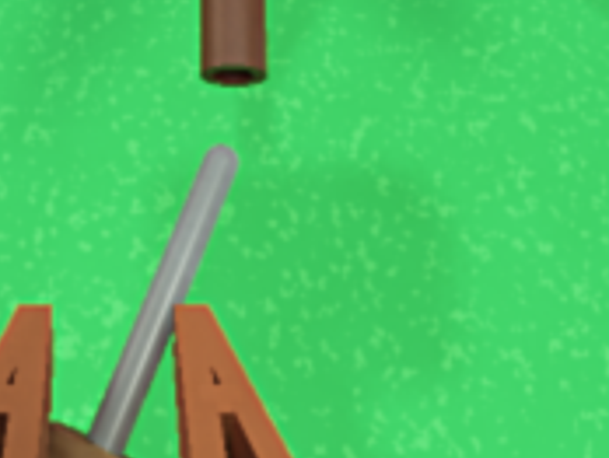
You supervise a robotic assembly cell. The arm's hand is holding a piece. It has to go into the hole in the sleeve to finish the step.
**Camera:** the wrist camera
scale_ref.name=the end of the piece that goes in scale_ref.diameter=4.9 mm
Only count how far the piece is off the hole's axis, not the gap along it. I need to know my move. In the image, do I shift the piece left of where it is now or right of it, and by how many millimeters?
Right of it, 1 mm
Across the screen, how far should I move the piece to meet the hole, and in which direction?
1 mm to the right
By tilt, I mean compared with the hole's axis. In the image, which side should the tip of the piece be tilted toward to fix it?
Left
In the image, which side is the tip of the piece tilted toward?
Right
